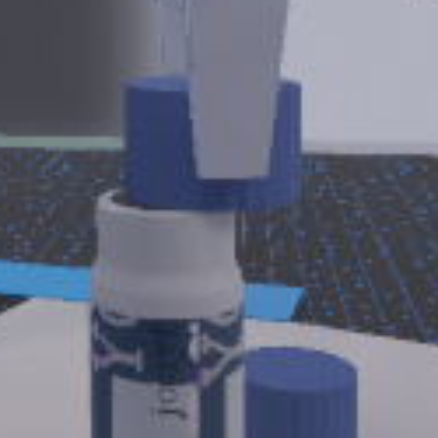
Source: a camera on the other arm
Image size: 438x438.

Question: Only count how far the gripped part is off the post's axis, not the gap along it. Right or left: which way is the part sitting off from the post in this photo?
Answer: right
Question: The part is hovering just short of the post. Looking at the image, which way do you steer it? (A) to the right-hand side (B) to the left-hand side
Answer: B
